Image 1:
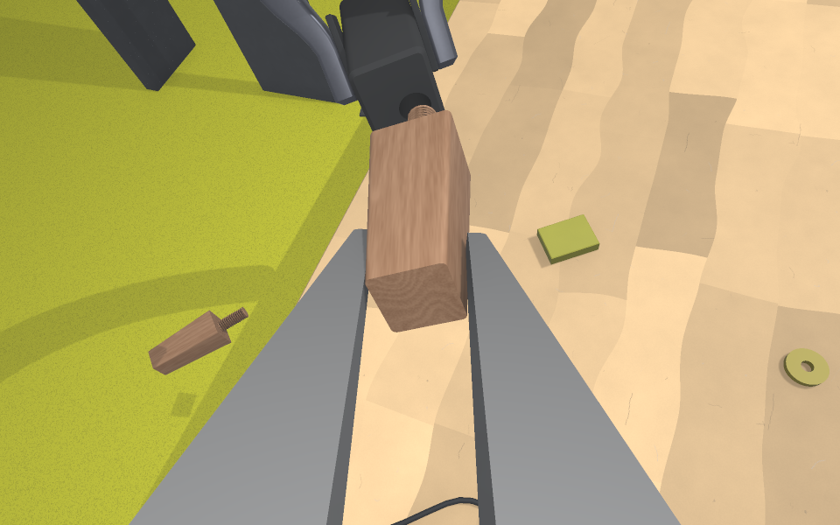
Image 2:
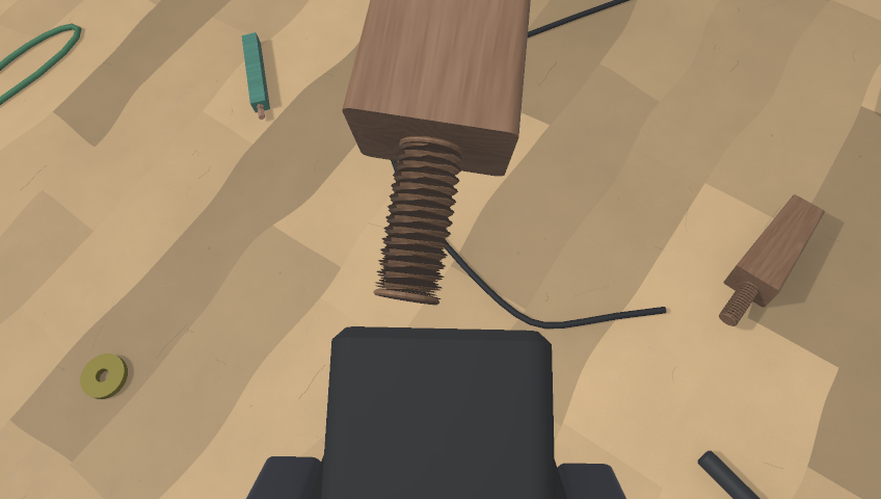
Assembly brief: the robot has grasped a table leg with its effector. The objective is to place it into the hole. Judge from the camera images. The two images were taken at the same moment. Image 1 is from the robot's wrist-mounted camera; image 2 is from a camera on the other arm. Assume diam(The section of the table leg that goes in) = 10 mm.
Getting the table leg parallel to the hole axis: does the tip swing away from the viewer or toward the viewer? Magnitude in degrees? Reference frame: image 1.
8 deg toward

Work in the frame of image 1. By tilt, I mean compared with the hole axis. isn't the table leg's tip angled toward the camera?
no

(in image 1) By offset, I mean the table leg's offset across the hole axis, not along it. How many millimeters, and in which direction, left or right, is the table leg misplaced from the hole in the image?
1 mm, right

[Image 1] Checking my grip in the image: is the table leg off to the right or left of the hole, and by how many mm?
Right, 1 mm

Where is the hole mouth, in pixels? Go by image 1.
[415, 107]

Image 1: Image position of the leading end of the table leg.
[422, 118]

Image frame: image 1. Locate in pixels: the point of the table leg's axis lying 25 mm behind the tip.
[421, 160]

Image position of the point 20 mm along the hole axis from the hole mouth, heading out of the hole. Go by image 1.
[425, 143]

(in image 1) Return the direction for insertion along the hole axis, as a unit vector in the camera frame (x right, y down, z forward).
[-0.15, -0.74, 0.65]

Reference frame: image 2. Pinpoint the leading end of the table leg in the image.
[406, 299]

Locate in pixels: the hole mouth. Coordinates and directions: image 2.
[414, 347]

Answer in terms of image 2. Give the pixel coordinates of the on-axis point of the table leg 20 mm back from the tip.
[428, 165]

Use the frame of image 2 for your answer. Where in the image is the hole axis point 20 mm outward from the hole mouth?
[418, 212]

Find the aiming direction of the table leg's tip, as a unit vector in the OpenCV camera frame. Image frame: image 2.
[-0.16, 0.98, -0.13]

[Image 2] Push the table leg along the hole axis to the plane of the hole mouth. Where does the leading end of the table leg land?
[404, 347]

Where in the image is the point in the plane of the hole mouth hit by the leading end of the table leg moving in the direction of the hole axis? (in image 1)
[419, 106]

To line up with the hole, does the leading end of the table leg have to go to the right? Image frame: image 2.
yes

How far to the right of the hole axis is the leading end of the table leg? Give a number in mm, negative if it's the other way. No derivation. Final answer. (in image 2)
-1

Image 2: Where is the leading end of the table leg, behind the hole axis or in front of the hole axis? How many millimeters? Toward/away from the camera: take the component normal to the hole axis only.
0 mm

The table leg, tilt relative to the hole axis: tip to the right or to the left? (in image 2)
left

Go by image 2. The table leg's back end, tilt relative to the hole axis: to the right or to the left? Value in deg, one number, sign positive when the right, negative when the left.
7

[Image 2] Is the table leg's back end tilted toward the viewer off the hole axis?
yes
